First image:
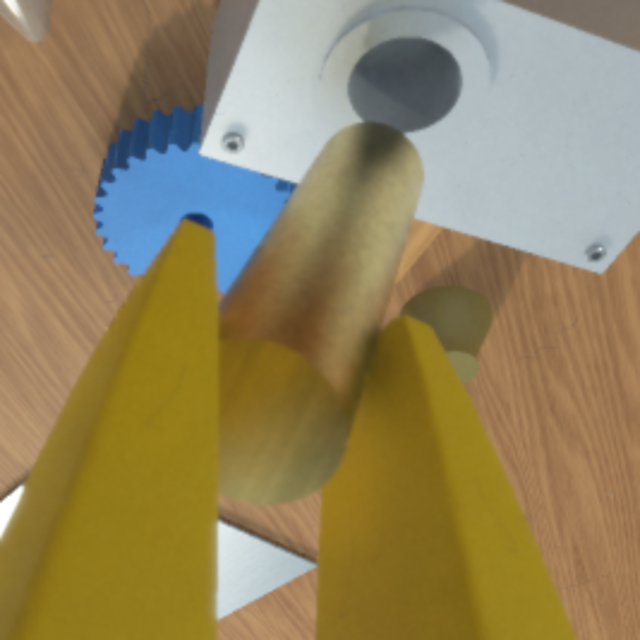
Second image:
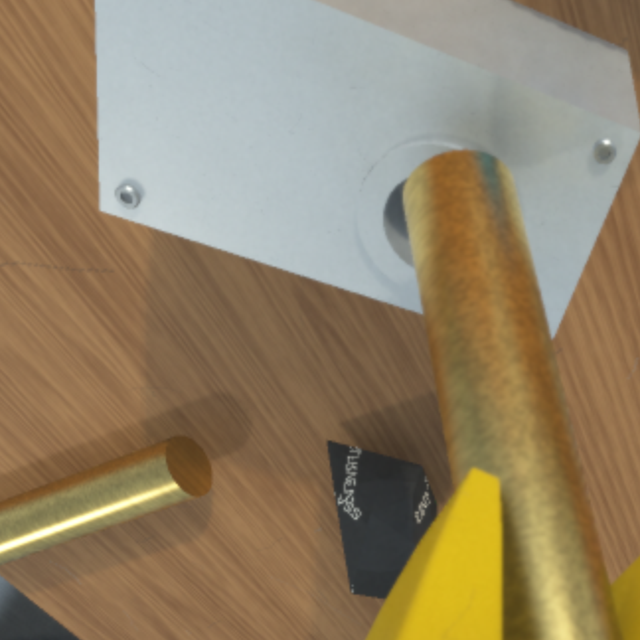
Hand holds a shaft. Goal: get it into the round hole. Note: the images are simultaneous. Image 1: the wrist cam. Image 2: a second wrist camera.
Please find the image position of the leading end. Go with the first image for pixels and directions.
(369, 175)
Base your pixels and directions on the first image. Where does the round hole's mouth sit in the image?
(404, 87)
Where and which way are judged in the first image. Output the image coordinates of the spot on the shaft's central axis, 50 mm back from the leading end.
(324, 272)
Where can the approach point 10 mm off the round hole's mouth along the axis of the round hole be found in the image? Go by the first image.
(408, 118)
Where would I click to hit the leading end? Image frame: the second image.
(459, 195)
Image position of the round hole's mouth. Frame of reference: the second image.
(437, 226)
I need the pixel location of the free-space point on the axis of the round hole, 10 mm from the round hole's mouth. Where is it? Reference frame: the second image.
(431, 250)
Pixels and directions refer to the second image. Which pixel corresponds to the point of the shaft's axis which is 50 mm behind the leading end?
(508, 433)
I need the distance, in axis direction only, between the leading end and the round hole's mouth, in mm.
12 mm
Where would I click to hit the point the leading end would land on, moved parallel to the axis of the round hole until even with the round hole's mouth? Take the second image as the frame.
(464, 167)
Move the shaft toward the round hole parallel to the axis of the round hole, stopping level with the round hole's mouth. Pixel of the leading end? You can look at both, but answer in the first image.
(366, 136)
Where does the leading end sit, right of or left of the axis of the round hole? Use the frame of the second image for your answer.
right
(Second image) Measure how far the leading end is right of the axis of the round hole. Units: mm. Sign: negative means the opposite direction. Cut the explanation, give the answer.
+3
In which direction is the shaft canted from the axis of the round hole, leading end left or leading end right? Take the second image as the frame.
left
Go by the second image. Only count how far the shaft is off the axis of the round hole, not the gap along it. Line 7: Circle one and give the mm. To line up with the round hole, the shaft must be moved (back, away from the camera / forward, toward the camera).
Back, away from the camera, 13 mm
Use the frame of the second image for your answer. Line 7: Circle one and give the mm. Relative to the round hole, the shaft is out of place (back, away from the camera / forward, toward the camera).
Forward, toward the camera, 13 mm
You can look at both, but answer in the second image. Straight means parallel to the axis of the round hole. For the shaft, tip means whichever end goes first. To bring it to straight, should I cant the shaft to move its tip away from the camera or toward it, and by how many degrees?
Tip away from the camera, 18.9°
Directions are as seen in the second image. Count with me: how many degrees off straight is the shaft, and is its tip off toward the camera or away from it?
18.9 degrees, toward the camera.
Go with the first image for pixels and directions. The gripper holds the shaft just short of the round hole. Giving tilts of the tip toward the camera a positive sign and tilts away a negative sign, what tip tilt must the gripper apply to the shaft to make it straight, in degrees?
+24.3°
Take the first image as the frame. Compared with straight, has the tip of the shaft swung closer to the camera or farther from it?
farther
